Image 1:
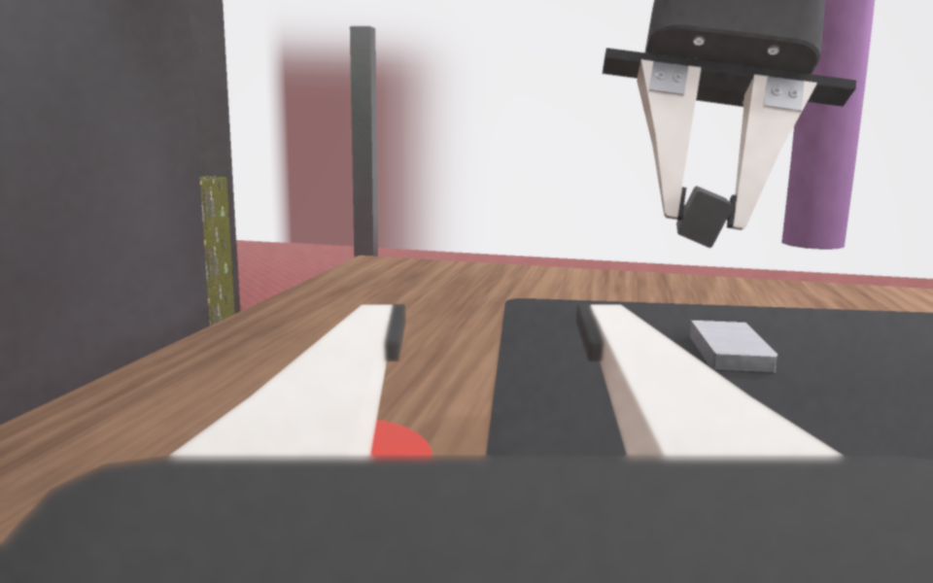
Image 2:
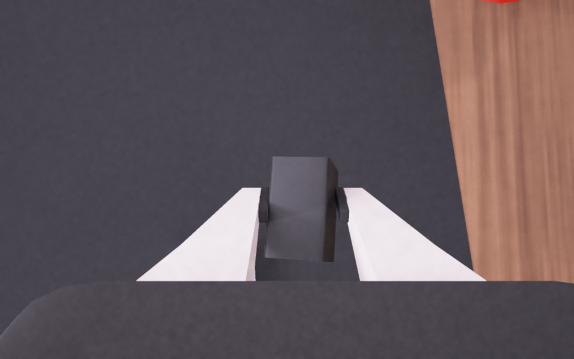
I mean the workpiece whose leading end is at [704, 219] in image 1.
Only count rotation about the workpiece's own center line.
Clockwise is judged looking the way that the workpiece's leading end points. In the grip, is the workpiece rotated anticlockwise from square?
yes
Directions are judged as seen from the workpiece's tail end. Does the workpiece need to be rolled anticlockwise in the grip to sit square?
no
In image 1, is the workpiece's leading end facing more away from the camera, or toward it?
toward
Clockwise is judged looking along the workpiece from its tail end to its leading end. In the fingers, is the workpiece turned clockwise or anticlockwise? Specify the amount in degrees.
14° anticlockwise
